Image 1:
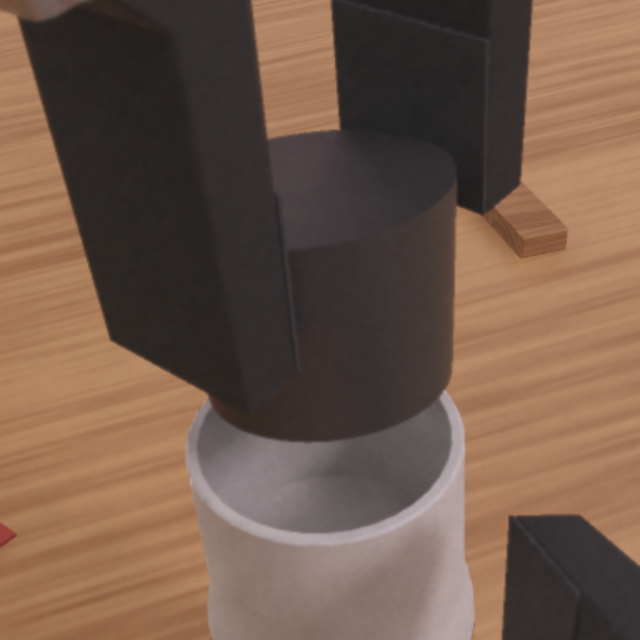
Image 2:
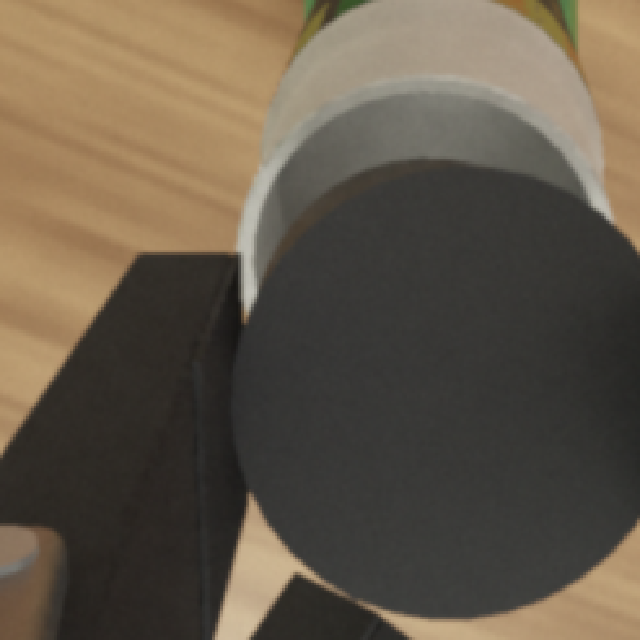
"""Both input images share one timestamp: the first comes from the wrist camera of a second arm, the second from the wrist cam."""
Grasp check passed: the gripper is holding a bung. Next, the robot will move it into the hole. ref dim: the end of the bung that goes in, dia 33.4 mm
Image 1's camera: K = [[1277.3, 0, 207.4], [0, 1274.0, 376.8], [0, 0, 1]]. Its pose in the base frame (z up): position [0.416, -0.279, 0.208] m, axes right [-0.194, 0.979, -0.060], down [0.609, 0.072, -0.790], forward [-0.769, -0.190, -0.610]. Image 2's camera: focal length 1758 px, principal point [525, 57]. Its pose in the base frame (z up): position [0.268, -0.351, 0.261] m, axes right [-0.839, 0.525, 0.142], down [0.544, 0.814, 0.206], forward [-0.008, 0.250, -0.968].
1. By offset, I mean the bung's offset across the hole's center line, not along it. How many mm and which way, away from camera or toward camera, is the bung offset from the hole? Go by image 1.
1 mm toward the camera.
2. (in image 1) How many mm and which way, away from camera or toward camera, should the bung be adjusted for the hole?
1 mm away from the camera.
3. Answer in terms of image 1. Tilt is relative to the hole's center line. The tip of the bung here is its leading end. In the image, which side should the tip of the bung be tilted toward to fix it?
Left
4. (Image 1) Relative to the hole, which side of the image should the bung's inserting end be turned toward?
Left
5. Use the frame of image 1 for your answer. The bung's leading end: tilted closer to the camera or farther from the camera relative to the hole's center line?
closer
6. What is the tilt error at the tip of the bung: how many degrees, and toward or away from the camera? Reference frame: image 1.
12° toward the camera
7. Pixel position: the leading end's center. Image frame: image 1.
[328, 373]
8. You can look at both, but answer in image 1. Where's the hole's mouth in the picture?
[322, 436]
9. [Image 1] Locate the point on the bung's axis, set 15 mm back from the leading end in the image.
[314, 268]
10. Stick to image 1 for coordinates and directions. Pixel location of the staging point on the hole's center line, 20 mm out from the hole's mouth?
[311, 323]
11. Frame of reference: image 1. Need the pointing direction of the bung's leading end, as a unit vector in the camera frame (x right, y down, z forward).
[0.16, 0.85, 0.50]
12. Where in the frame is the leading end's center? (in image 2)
[425, 327]
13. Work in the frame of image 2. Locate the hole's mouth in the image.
[427, 261]
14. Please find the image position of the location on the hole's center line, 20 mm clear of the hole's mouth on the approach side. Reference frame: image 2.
[424, 335]
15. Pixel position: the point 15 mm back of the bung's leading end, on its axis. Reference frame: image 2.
[445, 363]
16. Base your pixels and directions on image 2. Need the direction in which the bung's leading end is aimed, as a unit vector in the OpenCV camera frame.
[-0.17, -0.05, 0.99]
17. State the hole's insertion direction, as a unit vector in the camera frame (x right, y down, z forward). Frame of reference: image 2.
[-0.04, -0.21, 0.98]
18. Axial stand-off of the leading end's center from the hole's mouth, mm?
13 mm
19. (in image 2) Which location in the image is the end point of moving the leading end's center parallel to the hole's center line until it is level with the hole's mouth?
[427, 281]
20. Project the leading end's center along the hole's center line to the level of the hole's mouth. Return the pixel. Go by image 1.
[334, 443]
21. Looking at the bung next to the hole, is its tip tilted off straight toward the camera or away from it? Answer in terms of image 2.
Its tip is tilted off away from the camera.
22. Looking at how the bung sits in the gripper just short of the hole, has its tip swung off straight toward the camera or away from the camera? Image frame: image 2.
Its tip has swung 10° away from the camera.
